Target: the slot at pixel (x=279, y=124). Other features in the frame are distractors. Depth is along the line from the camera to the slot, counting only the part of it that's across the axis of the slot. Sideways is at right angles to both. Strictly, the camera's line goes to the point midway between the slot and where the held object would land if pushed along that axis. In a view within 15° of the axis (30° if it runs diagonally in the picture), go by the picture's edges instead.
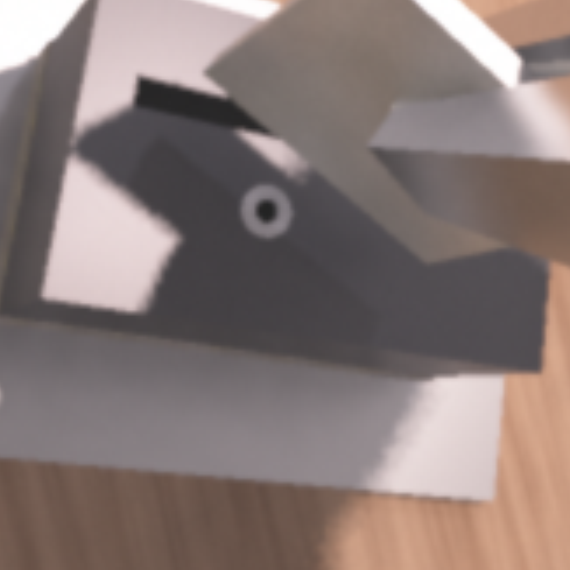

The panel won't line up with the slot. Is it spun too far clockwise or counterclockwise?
It's spun 28° too far clockwise.
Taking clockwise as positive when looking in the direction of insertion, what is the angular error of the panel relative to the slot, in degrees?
28°
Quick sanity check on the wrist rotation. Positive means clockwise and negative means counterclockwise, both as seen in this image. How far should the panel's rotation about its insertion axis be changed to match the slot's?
-28°
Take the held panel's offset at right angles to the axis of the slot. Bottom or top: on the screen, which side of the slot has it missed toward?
bottom
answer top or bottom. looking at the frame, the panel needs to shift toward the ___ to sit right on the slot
top
